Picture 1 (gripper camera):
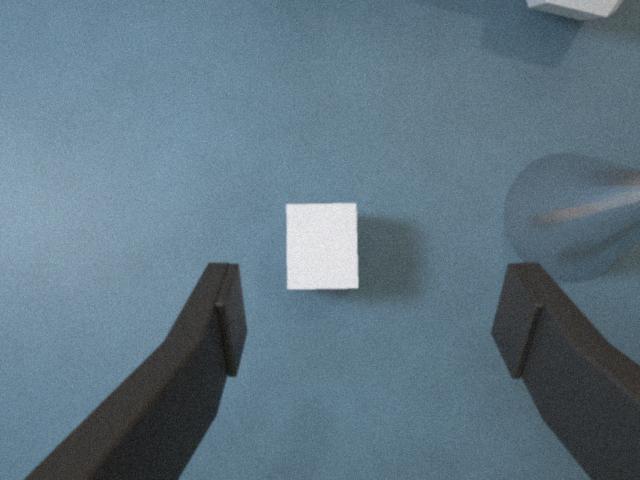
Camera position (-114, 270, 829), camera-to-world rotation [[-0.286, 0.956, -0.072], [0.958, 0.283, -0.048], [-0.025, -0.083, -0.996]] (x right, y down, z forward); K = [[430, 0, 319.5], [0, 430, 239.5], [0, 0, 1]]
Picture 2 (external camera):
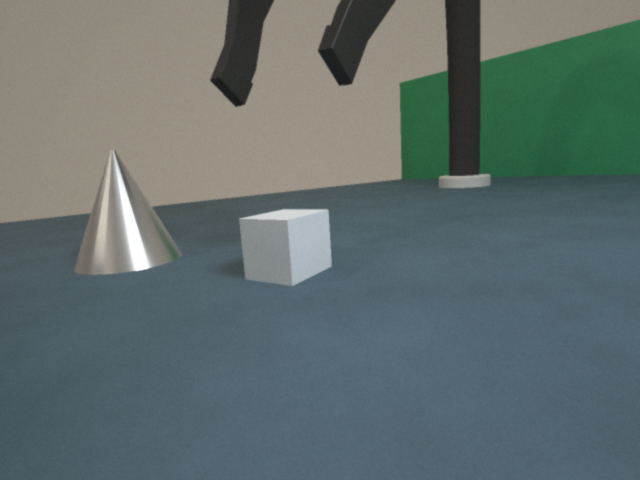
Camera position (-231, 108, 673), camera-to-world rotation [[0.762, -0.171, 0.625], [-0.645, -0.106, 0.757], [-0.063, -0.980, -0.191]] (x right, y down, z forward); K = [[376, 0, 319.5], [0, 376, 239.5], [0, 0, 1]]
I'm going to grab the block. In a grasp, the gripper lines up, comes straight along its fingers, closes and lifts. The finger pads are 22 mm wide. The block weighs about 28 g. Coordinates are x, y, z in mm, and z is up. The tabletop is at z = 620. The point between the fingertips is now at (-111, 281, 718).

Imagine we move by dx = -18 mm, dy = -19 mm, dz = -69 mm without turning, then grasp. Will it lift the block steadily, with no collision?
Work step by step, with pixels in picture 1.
Open fingertips: (247, 235) and (401, 235)
Their height above the table: 29 mm
Way in: clear.
The fingers overlap it by 10 mm from their tips.
Width at the pads: 28 mm
Once gripped, the pads press on it head-on.
Weight: about 28 g
Center of mass: (322, 248)
The pads can hold that.
Answer: Yes.

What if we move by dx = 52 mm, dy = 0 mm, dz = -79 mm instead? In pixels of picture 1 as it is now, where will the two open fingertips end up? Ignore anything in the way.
(244, 405) and (395, 406)

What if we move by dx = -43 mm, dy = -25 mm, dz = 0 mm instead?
(202, 116) and (446, 114)
